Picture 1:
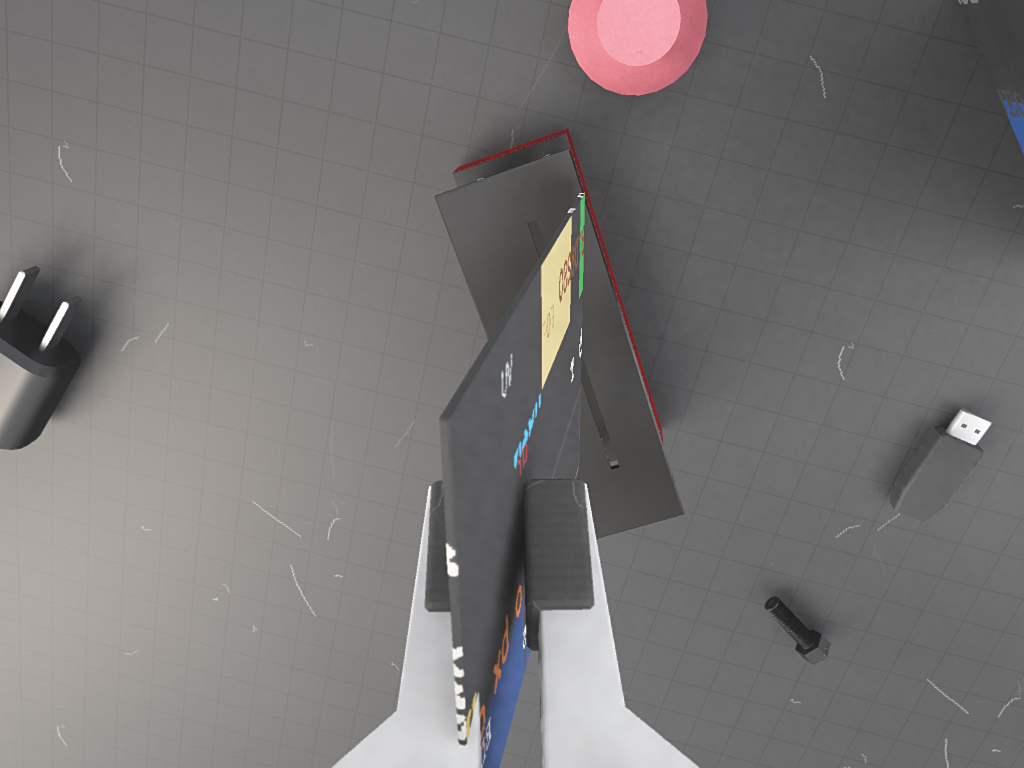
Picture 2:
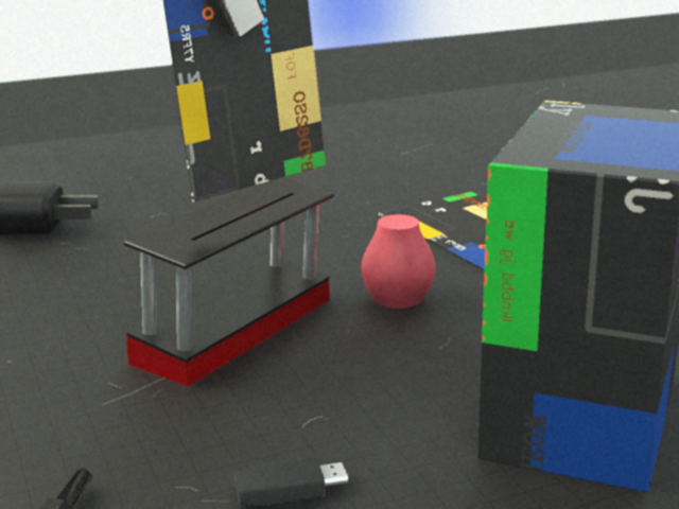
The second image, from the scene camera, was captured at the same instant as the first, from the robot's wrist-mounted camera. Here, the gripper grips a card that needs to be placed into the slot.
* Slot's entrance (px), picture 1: [575, 351]
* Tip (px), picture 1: [579, 339]
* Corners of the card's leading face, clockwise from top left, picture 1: [579, 200], [584, 201], [579, 459], [574, 459]
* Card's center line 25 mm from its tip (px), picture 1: [558, 397]
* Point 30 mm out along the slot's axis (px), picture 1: [582, 410]
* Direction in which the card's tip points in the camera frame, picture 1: [0.20, -0.41, 0.89]
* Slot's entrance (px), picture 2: [245, 215]
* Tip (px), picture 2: [261, 182]
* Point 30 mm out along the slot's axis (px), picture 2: [247, 133]
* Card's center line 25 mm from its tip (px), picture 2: [252, 112]
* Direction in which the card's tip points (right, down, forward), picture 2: [0.10, 0.94, 0.34]
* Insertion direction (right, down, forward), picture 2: [-0.06, 0.90, 0.43]
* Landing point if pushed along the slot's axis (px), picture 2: [260, 212]
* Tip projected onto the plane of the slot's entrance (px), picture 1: [577, 322]
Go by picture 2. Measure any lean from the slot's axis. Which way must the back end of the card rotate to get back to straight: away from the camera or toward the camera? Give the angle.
Toward the camera, 6.3°
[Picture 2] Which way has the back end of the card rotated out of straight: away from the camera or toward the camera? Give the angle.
Away from the camera, 6.3°
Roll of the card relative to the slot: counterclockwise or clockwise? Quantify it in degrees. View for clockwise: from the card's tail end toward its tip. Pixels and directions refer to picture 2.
18.8° clockwise
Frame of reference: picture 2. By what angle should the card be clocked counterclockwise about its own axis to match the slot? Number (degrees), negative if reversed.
18.8
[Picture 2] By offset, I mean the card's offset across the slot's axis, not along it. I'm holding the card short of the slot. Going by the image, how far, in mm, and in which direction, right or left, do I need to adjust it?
5 mm, left
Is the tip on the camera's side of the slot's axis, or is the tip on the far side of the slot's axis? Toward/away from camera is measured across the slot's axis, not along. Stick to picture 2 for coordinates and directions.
Far side
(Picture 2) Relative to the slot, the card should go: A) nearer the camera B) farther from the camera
A
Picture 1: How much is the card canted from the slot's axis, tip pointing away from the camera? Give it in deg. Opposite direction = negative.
-2.5
